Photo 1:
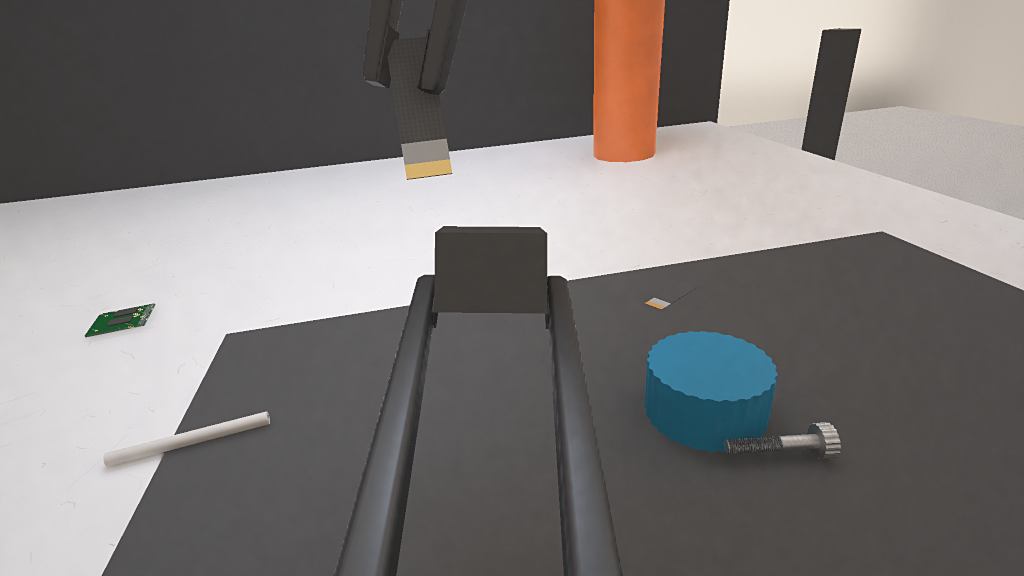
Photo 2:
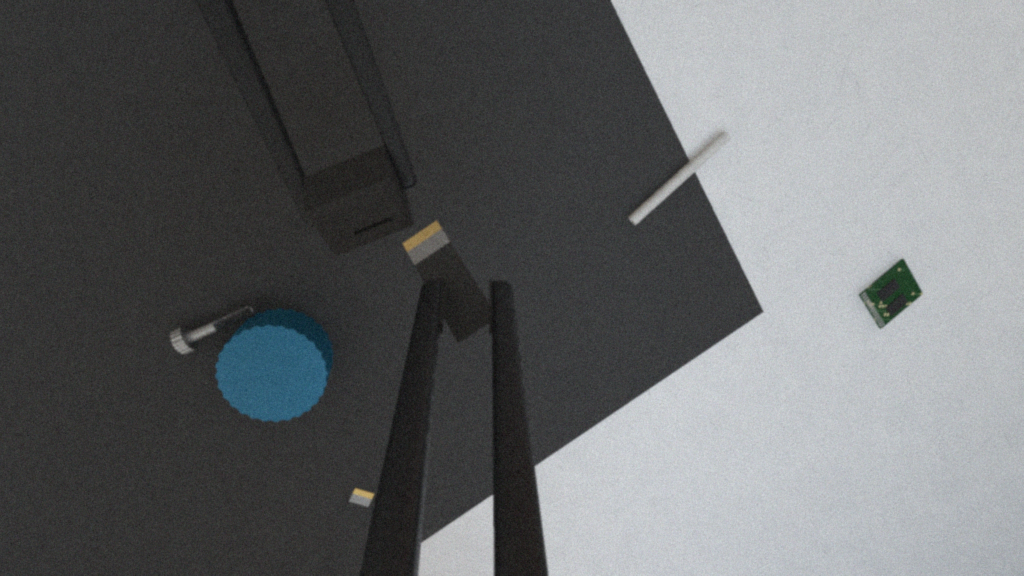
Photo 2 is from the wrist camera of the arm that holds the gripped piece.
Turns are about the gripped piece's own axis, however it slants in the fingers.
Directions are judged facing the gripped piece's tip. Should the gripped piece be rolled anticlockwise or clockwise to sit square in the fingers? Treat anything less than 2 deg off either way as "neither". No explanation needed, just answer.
Anticlockwise

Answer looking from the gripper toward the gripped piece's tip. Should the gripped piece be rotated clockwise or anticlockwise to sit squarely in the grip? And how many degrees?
Clockwise, 23 deg

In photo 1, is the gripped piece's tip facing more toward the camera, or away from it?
Toward
